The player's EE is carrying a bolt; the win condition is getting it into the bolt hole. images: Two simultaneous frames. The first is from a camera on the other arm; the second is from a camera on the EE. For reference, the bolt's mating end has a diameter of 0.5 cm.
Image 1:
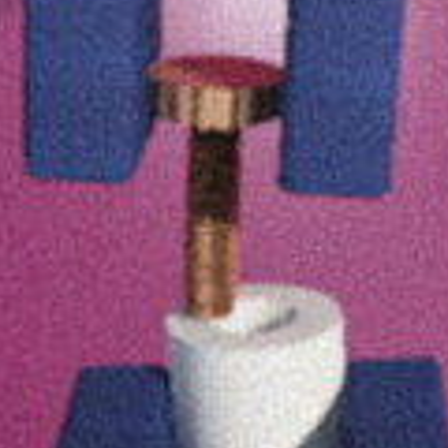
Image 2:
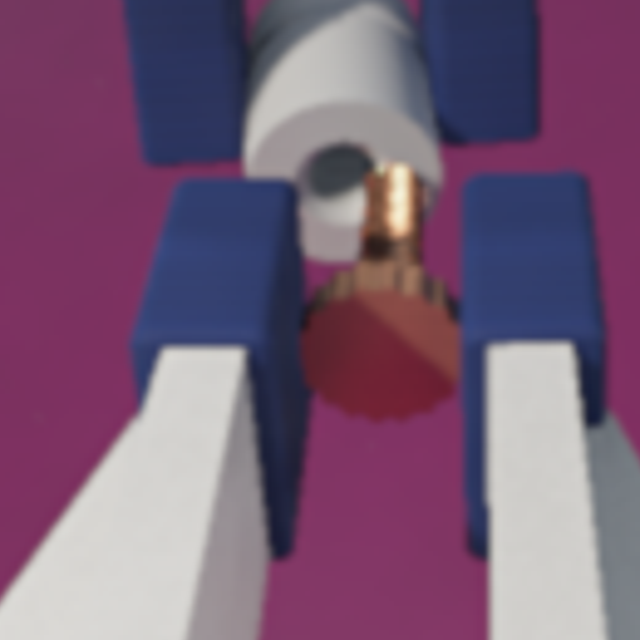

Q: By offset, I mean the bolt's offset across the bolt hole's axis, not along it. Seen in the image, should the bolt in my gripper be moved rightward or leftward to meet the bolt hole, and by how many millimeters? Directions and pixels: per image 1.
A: Rightward, 4 mm
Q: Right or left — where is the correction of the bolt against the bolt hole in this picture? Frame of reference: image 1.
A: Right
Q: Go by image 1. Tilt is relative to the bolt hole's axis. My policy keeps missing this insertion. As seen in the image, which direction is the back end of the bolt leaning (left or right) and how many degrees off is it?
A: Right, 5 degrees
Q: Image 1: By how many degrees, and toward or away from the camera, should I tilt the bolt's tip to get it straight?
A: 4 degrees, toward the camera.
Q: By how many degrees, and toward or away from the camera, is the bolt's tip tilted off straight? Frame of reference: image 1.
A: 4 degrees, away from the camera.
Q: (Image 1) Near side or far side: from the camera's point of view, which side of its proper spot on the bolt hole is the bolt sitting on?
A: Far side
